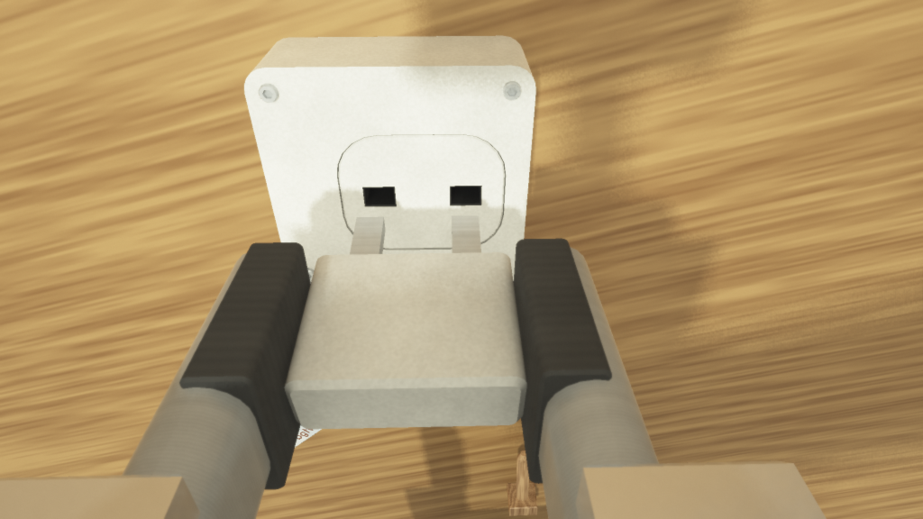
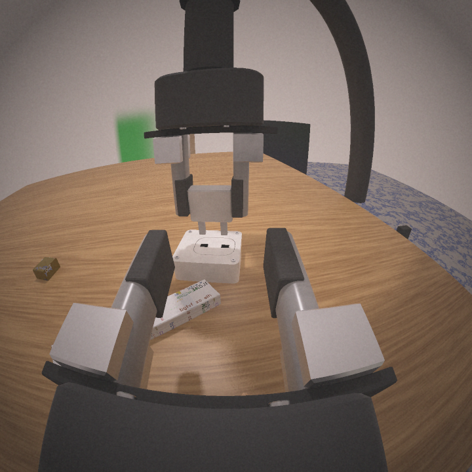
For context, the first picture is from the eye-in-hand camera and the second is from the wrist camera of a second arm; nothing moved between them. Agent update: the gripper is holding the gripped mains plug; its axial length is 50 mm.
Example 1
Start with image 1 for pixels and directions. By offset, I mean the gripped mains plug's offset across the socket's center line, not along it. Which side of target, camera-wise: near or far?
Near.
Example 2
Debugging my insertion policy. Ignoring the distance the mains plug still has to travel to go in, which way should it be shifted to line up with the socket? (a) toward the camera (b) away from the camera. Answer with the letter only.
b
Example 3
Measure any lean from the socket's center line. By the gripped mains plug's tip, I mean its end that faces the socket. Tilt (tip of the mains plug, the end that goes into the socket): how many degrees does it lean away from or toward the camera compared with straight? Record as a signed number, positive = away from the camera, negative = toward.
-5°
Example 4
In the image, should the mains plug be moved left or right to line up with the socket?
Right
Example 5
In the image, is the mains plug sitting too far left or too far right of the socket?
Left
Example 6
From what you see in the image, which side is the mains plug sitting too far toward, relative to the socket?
The left
